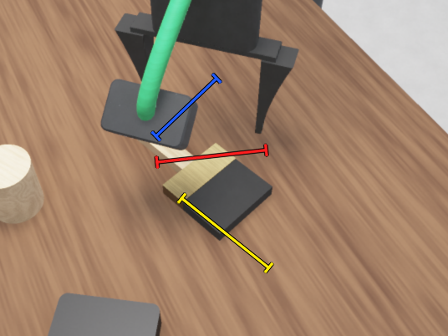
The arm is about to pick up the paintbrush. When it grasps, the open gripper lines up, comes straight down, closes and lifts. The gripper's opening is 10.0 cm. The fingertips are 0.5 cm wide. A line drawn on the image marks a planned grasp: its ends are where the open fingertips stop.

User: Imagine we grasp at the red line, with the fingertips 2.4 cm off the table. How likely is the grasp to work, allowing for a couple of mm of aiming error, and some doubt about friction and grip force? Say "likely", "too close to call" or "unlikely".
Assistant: unlikely
